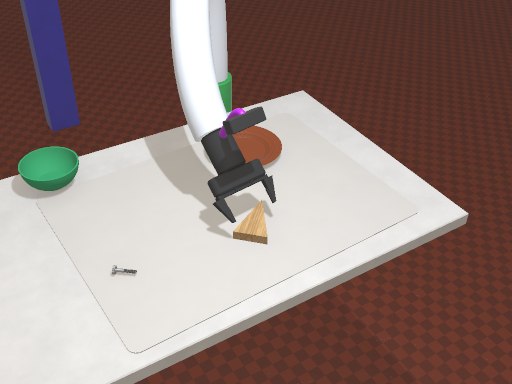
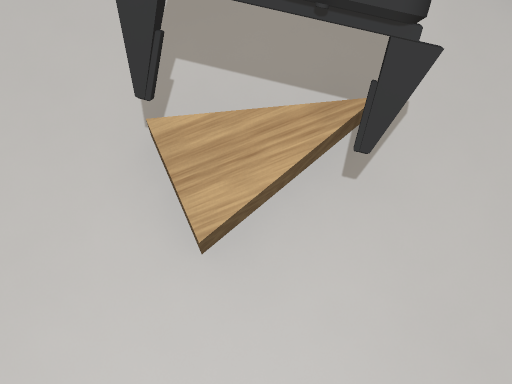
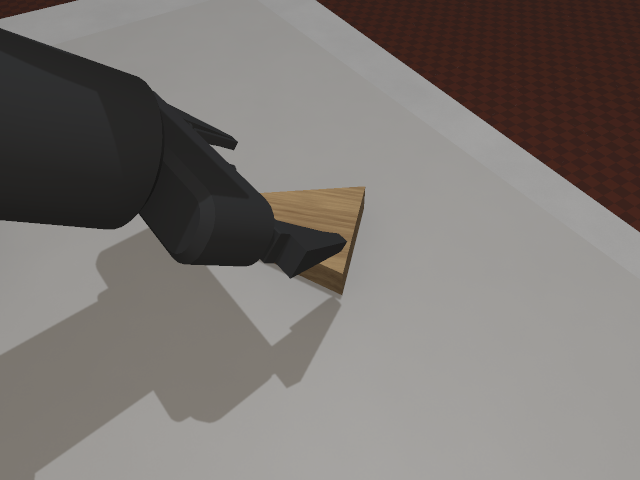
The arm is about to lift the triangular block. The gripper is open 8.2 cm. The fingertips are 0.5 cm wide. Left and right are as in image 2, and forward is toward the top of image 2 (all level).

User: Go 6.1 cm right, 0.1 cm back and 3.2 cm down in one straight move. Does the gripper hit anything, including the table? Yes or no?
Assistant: Yes
